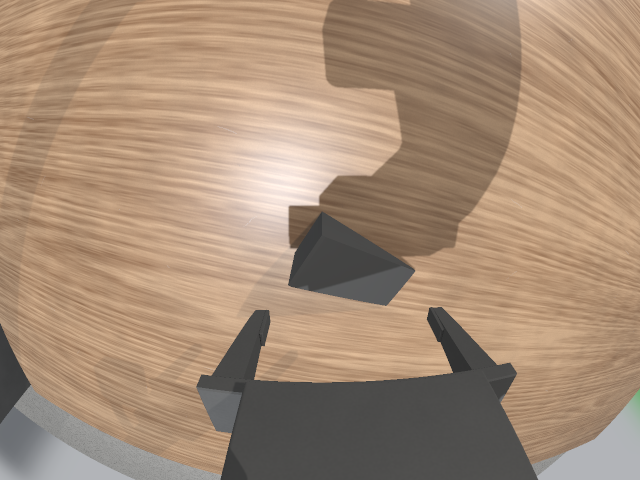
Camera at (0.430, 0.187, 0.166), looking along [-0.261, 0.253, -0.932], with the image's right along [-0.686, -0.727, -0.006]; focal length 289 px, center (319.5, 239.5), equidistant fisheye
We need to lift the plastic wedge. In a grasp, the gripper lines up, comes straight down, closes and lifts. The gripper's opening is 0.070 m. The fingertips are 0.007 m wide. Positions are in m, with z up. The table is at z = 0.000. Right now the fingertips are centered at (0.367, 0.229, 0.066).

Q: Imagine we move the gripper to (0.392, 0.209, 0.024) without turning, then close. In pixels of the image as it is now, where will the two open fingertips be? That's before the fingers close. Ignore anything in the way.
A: (273, 217) and (407, 217)

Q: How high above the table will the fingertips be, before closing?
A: 0.024 m

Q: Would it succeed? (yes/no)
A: no
